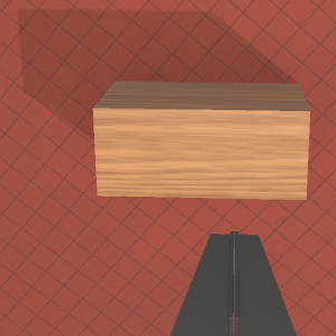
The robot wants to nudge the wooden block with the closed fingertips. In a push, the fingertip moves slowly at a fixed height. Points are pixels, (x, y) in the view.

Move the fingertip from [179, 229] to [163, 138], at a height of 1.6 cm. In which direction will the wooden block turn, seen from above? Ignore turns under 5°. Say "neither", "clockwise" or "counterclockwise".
clockwise
